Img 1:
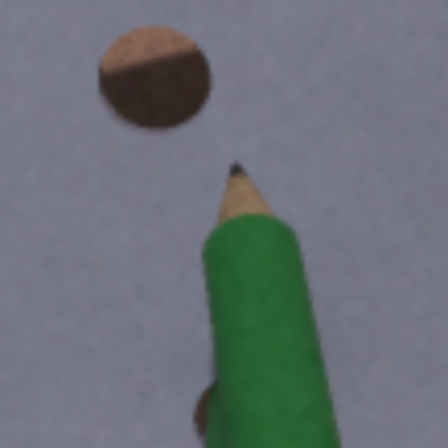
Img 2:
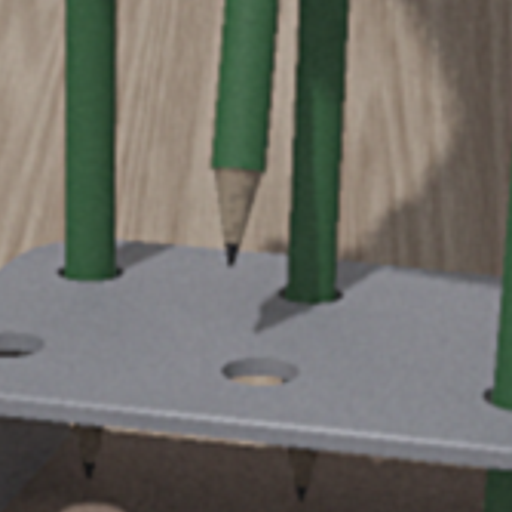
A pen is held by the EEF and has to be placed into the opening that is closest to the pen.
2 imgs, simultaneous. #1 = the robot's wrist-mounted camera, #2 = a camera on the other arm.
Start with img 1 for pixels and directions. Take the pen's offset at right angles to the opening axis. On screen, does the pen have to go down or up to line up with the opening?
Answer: Up
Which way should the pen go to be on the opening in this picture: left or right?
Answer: left
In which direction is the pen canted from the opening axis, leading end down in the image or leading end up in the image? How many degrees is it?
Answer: up, 18.3°
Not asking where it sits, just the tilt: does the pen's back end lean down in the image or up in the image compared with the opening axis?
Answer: down
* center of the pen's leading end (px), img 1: (235, 166)
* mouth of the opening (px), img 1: (154, 81)
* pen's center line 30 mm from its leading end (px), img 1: (274, 392)
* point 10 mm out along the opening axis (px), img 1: (146, 102)
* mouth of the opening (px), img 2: (260, 371)
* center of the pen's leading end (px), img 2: (230, 267)
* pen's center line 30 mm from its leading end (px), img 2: (248, 47)
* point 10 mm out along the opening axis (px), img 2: (262, 299)
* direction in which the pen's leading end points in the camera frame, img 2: [-0.07, 1.00, -0.06]
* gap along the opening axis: 11.8 mm
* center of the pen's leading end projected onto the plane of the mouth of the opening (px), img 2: (228, 349)
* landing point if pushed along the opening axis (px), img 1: (238, 136)
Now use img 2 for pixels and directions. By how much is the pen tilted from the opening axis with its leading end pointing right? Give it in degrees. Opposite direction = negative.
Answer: -2.6
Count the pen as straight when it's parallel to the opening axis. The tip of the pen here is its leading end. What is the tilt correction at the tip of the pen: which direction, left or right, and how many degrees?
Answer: Right, 2.6°
